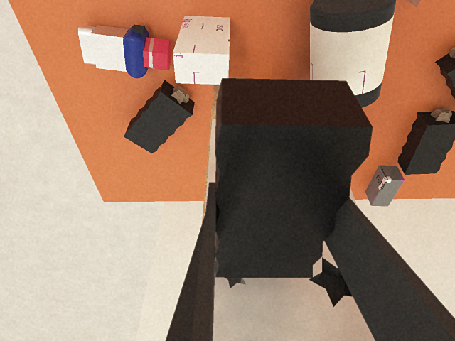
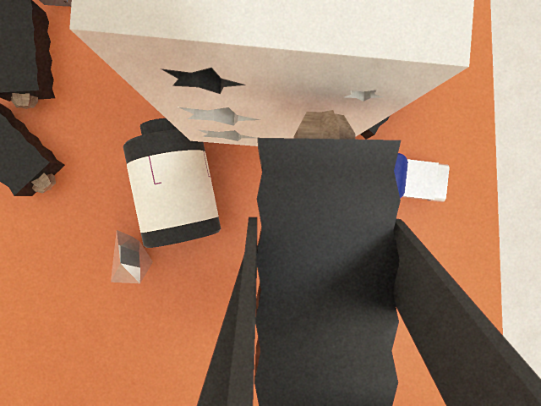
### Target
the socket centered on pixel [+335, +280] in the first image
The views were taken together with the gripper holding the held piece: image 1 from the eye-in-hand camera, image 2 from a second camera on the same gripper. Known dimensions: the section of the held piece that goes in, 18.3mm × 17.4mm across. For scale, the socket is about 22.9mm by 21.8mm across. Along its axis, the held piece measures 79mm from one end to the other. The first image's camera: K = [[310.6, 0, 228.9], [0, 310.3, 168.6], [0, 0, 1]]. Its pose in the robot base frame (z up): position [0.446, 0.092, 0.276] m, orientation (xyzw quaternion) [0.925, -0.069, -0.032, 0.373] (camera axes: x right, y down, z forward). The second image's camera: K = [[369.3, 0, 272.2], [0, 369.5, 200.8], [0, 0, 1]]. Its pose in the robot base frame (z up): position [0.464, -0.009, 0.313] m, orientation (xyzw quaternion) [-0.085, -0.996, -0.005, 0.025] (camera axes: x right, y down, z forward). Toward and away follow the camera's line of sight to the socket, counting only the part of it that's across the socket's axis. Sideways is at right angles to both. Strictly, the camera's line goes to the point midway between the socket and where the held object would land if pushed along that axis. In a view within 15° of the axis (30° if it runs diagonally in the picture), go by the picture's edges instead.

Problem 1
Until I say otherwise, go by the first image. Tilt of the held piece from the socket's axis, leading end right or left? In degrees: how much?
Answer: 2.8° right
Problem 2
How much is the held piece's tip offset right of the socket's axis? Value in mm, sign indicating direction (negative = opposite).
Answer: -31.3
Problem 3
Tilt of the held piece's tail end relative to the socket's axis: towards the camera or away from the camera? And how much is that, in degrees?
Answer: 2.1° towards
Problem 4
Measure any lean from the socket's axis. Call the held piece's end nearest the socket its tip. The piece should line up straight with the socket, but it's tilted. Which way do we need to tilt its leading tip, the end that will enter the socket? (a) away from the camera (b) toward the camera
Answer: b
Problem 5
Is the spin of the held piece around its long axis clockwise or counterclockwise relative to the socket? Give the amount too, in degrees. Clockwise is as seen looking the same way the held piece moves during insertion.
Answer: 1.2° counterclockwise
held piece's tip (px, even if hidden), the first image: [259, 261]
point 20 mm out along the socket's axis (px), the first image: [352, 257]
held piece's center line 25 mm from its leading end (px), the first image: [265, 227]
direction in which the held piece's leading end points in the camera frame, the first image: [-0.03, 0.72, 0.70]
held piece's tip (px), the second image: [322, 114]
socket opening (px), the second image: [202, 81]
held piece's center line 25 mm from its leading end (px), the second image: [321, 201]
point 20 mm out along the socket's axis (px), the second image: [197, 154]
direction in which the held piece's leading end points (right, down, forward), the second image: [0.01, -1.00, 0.00]
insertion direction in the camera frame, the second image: [0.07, -1.00, 0.00]
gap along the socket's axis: 5.3 mm
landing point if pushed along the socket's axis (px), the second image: [324, 96]
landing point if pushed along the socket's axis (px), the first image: [257, 267]
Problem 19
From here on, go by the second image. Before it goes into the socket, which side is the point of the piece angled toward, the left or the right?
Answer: It's angled toward the left.
